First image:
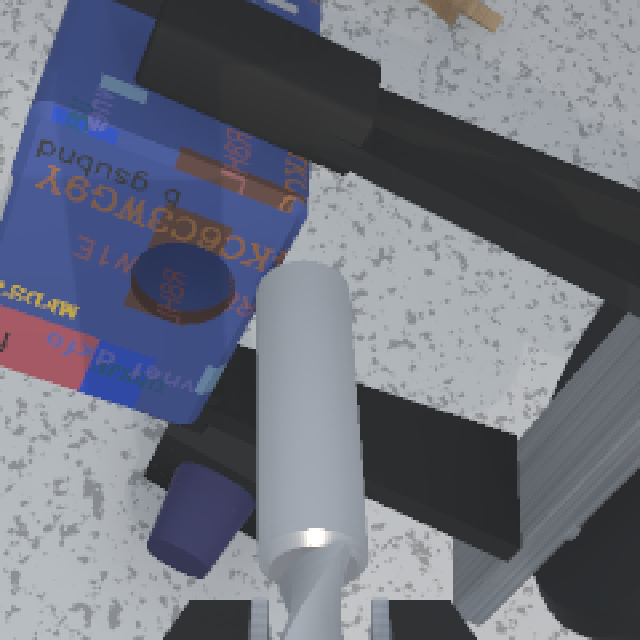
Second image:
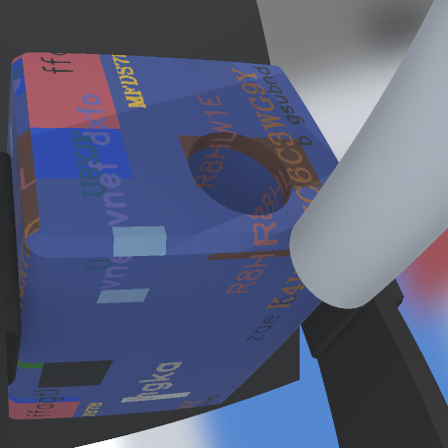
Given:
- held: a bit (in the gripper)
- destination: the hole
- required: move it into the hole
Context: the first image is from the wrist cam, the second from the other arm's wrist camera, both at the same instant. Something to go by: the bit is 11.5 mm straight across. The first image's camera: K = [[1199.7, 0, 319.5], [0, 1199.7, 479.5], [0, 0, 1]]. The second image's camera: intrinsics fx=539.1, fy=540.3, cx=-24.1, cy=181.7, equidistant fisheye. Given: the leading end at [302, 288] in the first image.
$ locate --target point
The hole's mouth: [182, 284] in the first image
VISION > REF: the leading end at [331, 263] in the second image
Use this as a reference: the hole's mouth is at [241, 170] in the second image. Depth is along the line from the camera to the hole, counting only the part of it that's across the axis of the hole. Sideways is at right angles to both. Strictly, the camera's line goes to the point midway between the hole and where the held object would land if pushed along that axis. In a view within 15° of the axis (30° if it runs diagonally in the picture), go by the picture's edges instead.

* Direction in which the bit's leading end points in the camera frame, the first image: [-0.04, -0.80, 0.60]
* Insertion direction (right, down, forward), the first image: [0.03, -0.75, 0.66]
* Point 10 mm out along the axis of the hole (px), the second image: [271, 103]
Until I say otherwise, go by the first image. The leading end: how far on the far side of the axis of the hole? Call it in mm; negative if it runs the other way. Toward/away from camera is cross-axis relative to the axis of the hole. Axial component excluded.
-2
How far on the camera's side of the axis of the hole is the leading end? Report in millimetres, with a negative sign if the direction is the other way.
2
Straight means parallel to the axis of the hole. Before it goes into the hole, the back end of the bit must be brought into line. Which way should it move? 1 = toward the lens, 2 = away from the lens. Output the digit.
1
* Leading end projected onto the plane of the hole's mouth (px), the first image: [303, 285]
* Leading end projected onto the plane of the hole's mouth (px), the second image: [329, 266]
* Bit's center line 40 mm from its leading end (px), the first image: [313, 561]
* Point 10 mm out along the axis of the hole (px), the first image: [173, 339]
